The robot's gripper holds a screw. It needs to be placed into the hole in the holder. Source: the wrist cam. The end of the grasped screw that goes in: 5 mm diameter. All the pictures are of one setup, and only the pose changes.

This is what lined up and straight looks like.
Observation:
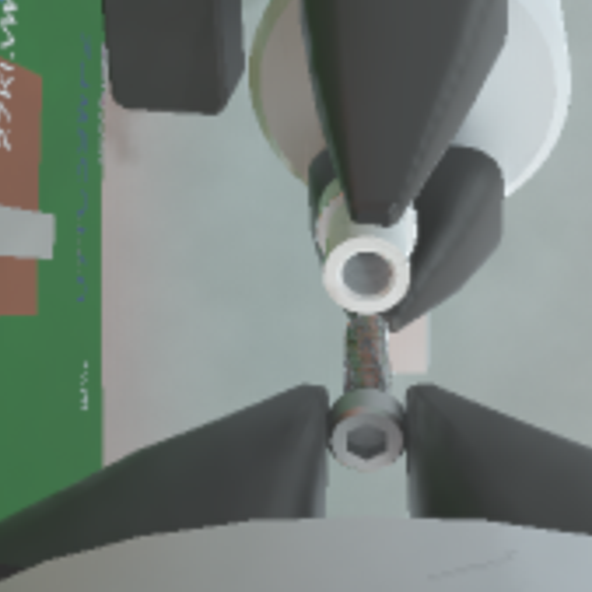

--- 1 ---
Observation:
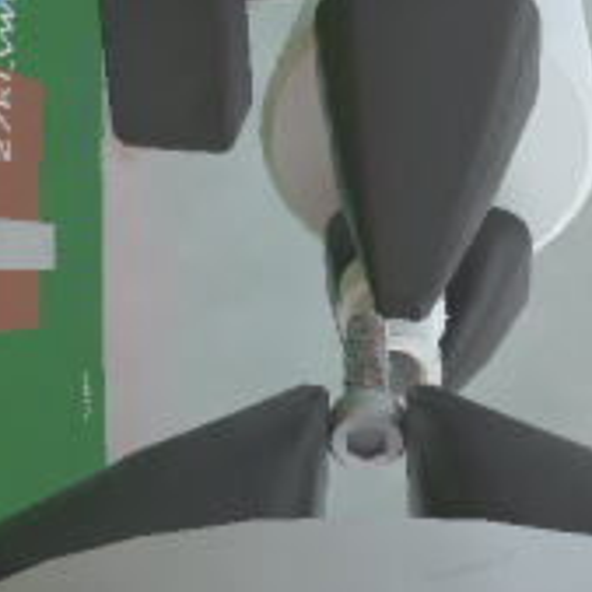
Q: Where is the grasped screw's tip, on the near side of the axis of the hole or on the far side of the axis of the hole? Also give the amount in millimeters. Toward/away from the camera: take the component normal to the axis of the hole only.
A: near side, 7.8 mm

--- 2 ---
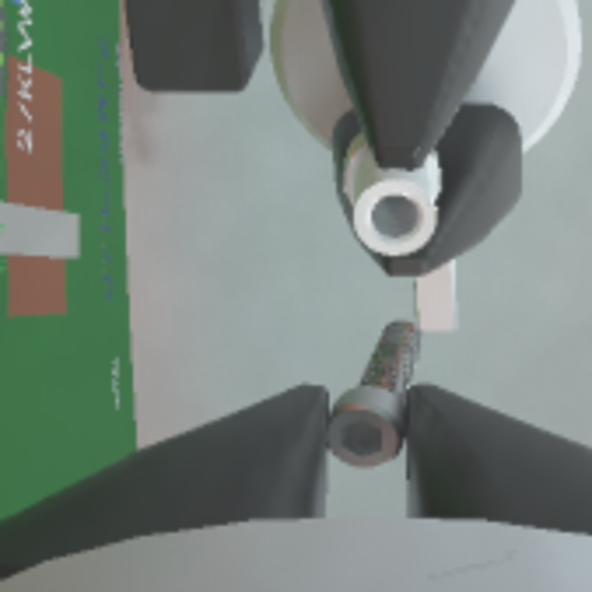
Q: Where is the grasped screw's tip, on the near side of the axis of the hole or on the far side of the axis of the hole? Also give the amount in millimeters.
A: far side, 5.8 mm

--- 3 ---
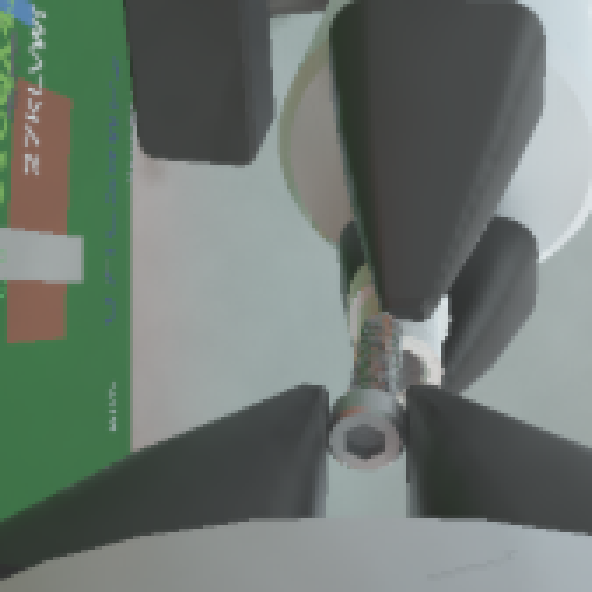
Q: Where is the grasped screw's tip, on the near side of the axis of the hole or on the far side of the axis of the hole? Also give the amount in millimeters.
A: near side, 10.8 mm

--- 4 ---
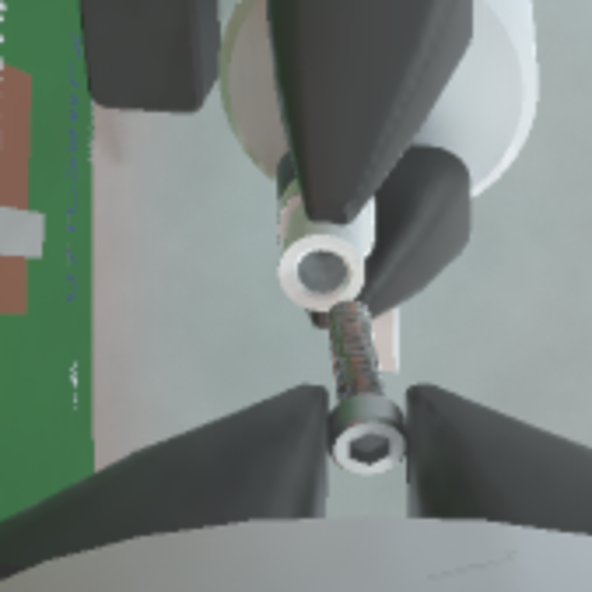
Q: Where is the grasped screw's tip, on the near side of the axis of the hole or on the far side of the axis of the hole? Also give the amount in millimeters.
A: near side, 2.5 mm

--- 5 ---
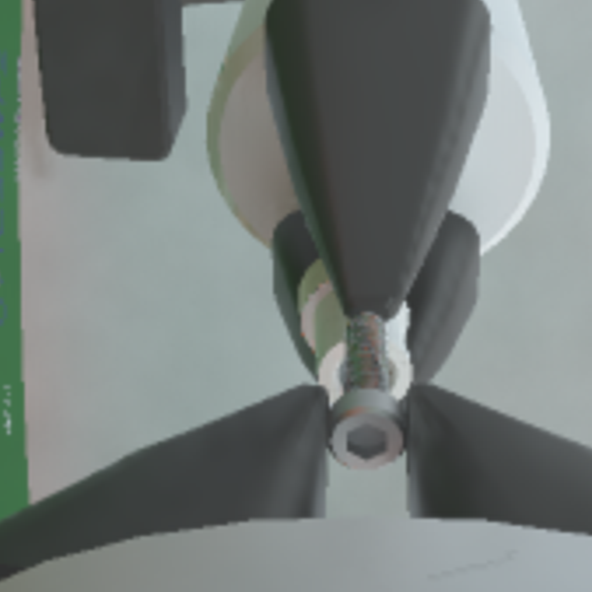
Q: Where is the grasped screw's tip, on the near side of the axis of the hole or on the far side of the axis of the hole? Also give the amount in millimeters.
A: near side, 7.2 mm
